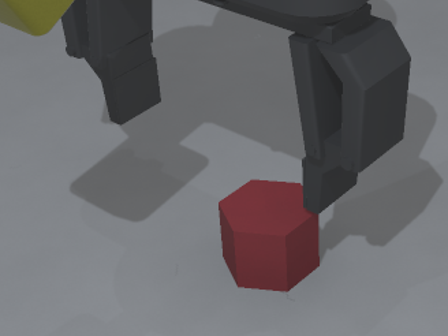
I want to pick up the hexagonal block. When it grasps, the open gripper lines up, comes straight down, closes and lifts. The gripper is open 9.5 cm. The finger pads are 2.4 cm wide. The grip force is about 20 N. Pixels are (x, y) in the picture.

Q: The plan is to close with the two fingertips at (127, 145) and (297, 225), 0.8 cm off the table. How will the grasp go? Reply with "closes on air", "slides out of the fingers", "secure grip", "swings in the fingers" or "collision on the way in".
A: collision on the way in
